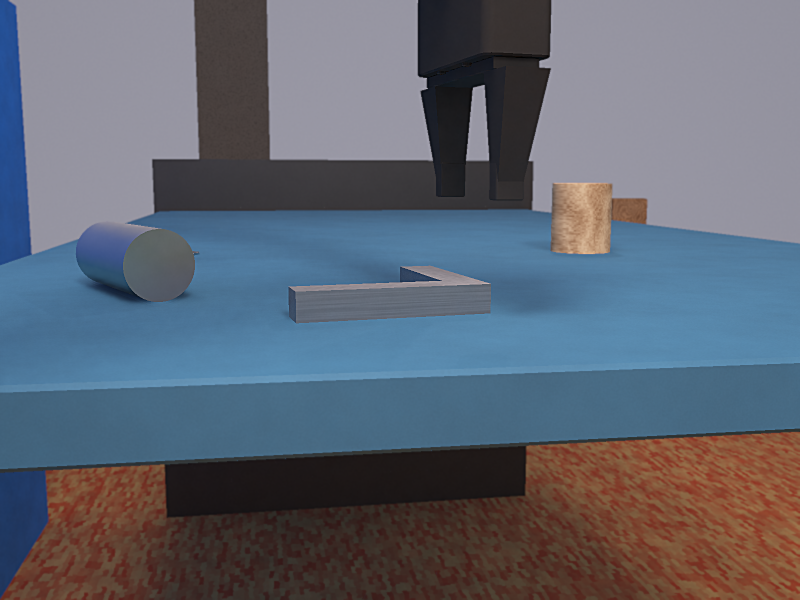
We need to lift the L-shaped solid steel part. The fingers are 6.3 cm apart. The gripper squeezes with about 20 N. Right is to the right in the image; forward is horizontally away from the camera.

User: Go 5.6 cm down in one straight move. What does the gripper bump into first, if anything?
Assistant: The L-shaped solid steel part
